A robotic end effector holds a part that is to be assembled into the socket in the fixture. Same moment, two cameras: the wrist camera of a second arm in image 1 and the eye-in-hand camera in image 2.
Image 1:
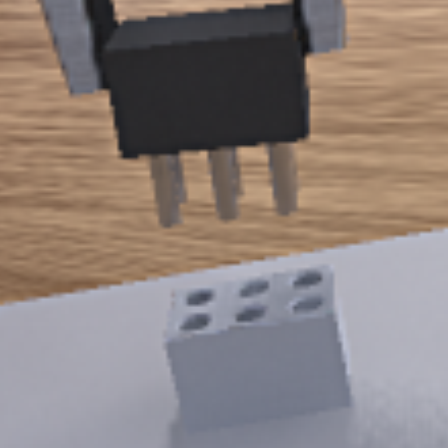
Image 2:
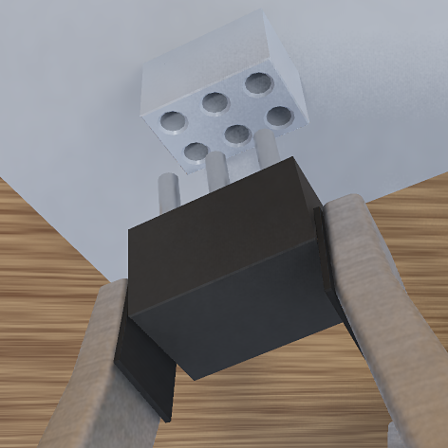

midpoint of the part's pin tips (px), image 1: (230,205)
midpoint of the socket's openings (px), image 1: (251,300)
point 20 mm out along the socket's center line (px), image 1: (232,215)
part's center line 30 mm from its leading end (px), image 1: (210,68)
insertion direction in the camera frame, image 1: [0.16, 0.91, 0.38]
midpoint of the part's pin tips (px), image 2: (227,176)
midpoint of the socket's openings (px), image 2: (226,120)
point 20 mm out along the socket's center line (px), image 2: (230,175)
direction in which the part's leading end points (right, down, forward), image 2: [-0.12, -0.60, 0.79]
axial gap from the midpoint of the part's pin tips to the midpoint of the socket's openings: 21.6 mm
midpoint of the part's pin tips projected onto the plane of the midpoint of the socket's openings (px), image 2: (222,116)
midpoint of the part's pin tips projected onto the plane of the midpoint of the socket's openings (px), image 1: (251,296)
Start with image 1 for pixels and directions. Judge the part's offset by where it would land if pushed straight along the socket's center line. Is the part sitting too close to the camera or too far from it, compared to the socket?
Too far
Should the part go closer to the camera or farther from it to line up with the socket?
Closer
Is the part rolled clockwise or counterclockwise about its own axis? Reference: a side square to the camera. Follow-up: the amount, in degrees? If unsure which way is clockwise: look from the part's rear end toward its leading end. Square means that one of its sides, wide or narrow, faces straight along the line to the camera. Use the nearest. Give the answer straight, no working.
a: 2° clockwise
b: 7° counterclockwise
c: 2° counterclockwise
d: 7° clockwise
d
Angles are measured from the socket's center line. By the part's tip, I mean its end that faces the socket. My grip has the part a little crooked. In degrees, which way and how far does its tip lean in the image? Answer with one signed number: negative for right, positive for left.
4°
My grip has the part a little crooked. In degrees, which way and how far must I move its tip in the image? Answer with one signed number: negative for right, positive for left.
-4°
